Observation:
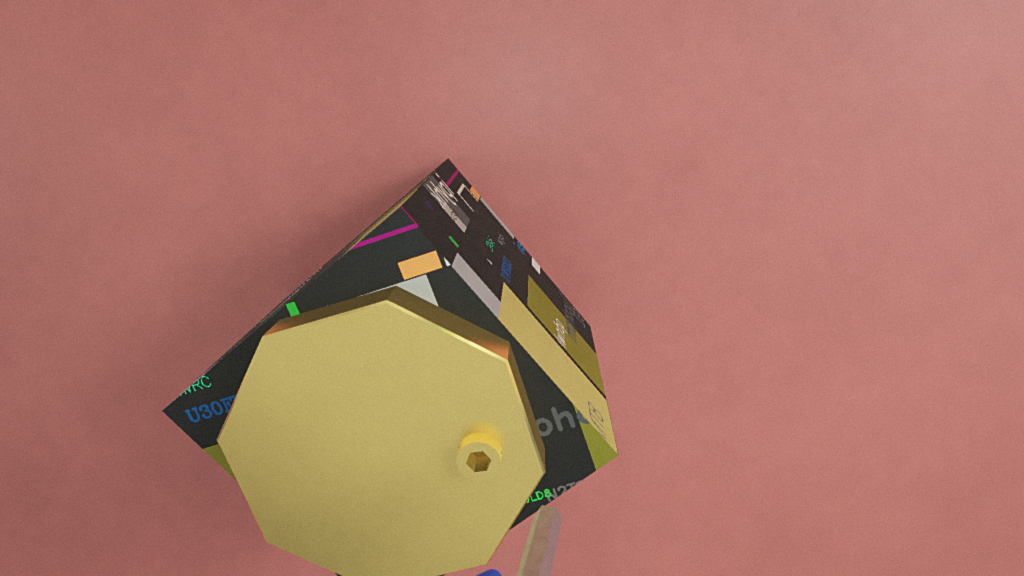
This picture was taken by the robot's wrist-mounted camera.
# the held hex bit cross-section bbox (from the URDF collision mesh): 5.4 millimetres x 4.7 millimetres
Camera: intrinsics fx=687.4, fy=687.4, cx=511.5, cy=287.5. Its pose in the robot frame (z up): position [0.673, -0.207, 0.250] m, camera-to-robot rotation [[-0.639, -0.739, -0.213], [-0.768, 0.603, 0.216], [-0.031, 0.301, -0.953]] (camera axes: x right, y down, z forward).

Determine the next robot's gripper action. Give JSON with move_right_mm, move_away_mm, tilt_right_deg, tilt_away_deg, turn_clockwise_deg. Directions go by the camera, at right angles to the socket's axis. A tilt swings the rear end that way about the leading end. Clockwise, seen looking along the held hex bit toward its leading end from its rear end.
{"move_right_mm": -15.5, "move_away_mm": 4.8, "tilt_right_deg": 8, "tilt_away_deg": 10, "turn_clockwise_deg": -11}

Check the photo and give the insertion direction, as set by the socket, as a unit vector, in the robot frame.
[0.00, 0.00, -1.00]

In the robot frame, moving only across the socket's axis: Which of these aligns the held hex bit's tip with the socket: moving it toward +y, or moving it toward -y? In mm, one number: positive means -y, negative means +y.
-14.6

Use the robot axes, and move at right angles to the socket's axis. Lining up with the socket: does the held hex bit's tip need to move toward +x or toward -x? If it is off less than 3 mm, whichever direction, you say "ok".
+x

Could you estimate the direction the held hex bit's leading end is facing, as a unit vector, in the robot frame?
[-0.22, 0.00, -0.98]
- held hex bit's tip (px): (548, 516)
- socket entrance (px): (478, 461)
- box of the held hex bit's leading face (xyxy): [535, 504, 561, 528]
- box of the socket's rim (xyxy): [466, 451, 490, 472]
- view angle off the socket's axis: 32 degrees
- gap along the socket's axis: 25.7 mm
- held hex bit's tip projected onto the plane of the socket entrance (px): (546, 447)
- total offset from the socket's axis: 16.2 mm
